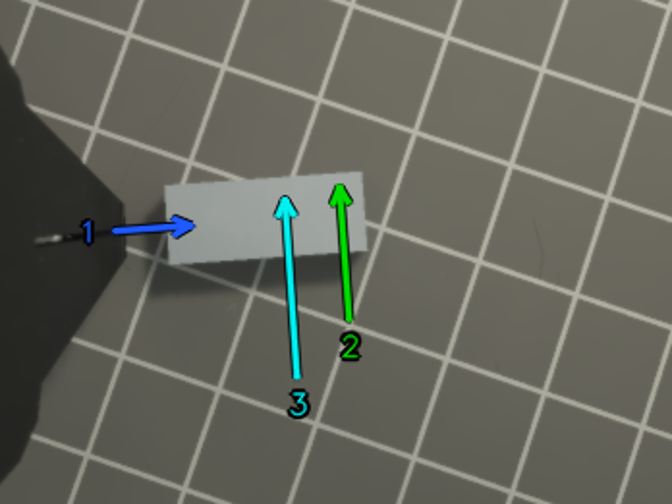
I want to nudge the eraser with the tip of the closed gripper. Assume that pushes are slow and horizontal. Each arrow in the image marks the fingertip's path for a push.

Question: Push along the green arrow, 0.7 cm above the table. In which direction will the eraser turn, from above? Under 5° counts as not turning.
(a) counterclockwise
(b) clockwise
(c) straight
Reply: a

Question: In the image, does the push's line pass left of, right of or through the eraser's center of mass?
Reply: Right of it

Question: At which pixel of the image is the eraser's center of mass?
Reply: [267, 217]

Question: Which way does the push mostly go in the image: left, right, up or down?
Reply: up

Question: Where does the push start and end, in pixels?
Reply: From [349, 319] to [339, 187]
